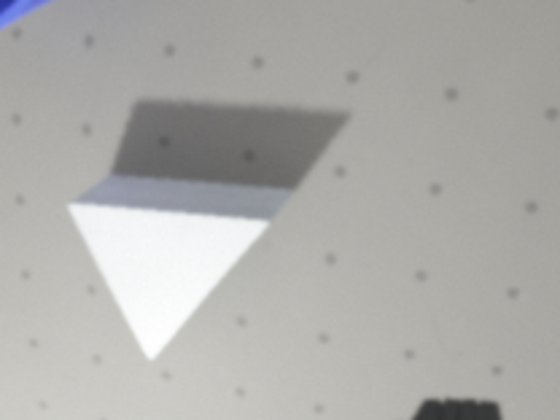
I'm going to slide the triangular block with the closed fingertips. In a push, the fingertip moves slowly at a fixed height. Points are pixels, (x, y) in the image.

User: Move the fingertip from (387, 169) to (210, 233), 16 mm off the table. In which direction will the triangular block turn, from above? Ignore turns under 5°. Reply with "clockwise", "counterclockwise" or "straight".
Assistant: straight
